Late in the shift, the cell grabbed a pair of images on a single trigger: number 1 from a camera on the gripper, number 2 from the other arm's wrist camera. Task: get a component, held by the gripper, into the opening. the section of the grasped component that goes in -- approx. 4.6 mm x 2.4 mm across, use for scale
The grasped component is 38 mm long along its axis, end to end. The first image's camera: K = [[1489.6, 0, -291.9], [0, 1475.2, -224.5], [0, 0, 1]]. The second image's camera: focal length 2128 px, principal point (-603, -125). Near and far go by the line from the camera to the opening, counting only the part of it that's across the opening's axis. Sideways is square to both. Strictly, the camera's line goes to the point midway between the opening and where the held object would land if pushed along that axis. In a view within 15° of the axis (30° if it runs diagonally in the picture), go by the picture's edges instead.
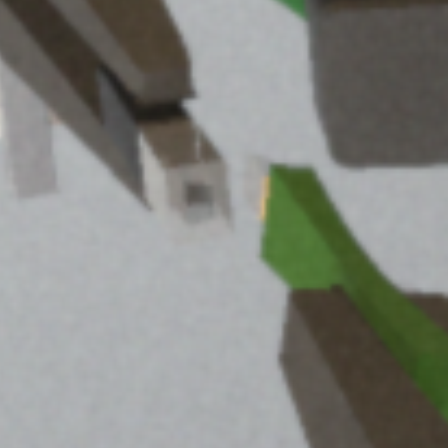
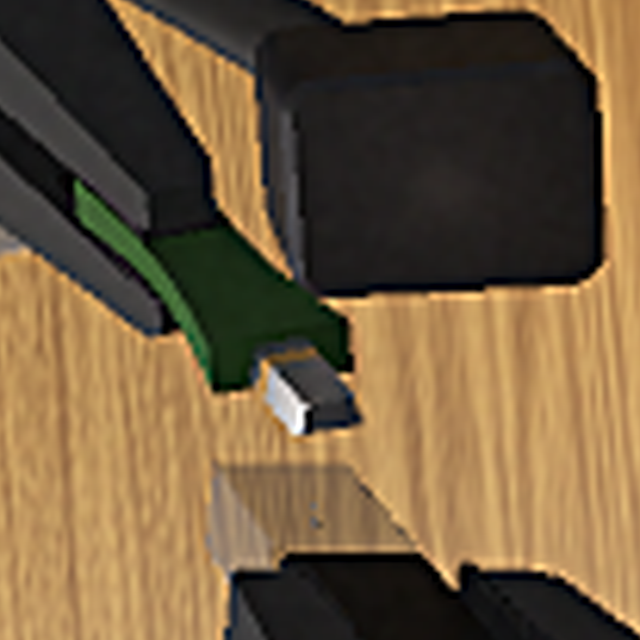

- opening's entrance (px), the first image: (199, 203)
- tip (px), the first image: (255, 171)
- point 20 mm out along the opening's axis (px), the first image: (273, 315)
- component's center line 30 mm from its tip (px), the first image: (387, 346)
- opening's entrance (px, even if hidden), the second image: (276, 506)
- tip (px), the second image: (331, 415)
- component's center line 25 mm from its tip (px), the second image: (193, 256)
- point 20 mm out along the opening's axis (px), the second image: (166, 359)
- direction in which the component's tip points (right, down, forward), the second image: [-0.01, 0.23, -0.97]
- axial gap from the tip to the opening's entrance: 2.2 mm
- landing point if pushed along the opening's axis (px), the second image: (346, 433)
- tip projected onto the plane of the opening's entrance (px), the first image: (247, 160)
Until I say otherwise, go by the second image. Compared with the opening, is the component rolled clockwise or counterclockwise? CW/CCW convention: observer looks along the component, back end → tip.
clockwise
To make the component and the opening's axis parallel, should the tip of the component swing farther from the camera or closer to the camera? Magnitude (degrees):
farther, 1°
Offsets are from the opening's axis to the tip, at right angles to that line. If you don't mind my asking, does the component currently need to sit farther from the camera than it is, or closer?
farther
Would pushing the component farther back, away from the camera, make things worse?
No
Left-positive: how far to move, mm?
6.2 mm
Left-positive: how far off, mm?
-6.2 mm
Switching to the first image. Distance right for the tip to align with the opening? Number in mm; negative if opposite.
-6.3
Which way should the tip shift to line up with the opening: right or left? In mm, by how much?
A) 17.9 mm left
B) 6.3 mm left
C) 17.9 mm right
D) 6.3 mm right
B
